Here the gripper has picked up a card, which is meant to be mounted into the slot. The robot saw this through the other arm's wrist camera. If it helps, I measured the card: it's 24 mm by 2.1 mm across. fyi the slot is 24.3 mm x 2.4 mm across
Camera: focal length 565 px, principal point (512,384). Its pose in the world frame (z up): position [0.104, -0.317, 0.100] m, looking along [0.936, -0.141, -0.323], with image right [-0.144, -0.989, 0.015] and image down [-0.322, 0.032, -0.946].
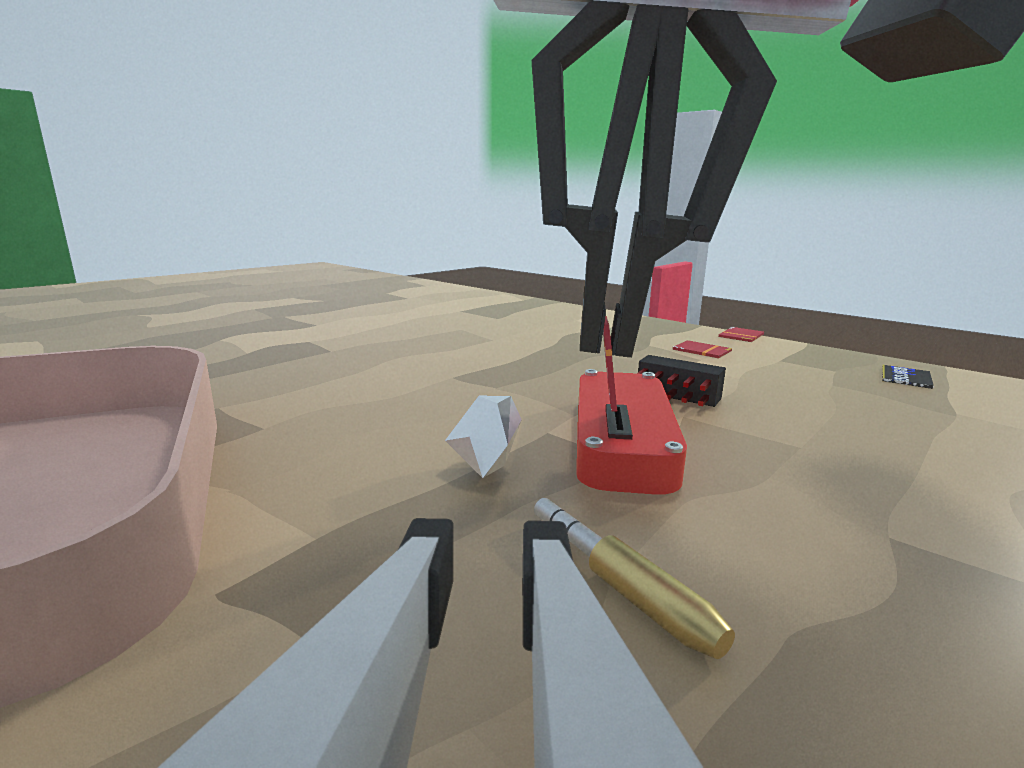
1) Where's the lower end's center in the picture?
(612,402)
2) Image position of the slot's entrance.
(618,417)
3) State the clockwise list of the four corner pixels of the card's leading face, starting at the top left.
(608,394), (614,394), (617,411), (611,411)
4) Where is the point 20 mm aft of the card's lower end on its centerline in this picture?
(608,351)
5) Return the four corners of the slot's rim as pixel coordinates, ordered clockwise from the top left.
(613,406), (619,406), (623,430), (617,429)
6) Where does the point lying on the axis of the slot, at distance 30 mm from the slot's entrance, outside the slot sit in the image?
(624,343)
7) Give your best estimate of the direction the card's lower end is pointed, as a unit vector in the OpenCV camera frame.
[0.13, 0.97, 0.22]
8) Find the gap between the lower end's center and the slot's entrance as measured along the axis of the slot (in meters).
0.0065
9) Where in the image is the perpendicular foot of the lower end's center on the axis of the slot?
(619,402)
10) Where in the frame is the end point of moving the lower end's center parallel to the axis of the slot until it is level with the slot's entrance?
(611,418)
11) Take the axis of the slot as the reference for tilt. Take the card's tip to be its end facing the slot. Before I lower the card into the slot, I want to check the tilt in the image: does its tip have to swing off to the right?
No
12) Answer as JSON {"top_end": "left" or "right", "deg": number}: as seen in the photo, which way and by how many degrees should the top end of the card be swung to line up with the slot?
{"top_end": "right", "deg": 9.3}
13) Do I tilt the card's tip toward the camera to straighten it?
No.
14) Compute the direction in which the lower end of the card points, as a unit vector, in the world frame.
[-0.12, -0.13, -0.98]
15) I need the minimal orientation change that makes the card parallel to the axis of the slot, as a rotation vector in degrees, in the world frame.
[7, -7, 0]
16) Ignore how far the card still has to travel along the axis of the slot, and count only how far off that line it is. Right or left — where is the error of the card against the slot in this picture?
Left
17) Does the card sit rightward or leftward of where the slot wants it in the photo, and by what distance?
Leftward, 2.6 mm
